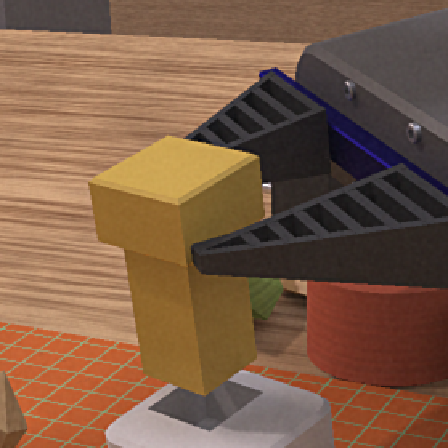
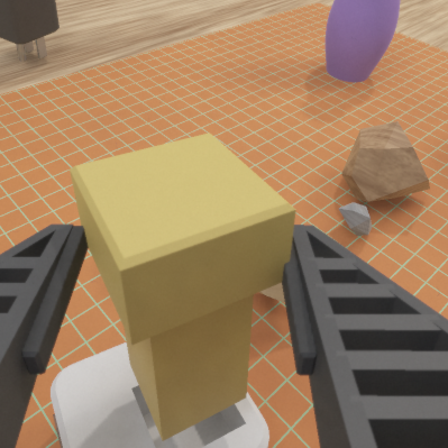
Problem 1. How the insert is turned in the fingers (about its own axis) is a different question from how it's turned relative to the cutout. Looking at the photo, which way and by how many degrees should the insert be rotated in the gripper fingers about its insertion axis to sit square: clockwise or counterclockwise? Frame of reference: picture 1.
clockwise, 28.1°

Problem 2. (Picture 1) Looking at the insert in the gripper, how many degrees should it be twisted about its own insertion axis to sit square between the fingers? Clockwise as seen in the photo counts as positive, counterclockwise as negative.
28.1°

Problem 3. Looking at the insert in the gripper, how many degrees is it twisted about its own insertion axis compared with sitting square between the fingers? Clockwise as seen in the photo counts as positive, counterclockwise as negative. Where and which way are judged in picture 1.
-28.1°
